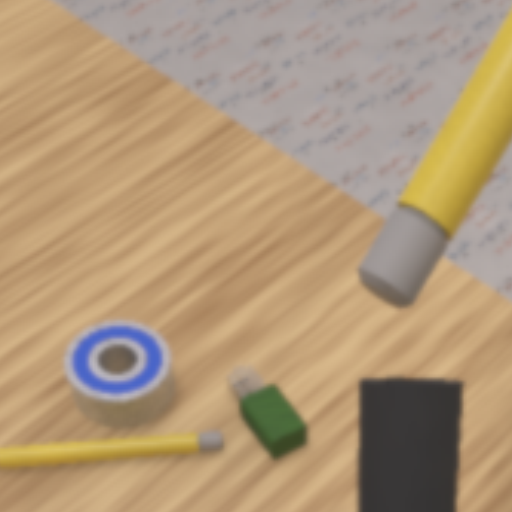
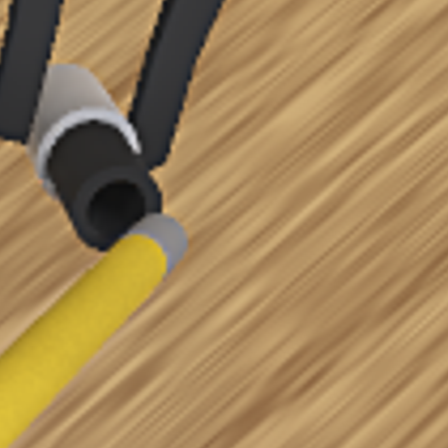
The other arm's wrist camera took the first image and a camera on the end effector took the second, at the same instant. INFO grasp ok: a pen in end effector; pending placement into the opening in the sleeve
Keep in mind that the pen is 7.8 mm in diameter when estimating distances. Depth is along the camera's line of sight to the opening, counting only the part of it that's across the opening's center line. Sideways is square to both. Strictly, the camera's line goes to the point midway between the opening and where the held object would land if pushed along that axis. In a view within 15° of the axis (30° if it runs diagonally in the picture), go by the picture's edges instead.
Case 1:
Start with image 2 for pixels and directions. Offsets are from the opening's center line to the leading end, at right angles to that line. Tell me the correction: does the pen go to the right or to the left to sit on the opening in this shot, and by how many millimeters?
To the left, 3 millimeters
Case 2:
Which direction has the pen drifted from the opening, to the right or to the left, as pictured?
It has drifted to the right.
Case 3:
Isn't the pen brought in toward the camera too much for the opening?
No
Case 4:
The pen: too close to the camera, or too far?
Too far
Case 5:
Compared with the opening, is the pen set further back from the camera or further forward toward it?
Further back
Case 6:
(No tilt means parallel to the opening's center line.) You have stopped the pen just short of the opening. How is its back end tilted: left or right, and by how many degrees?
Left, 26°
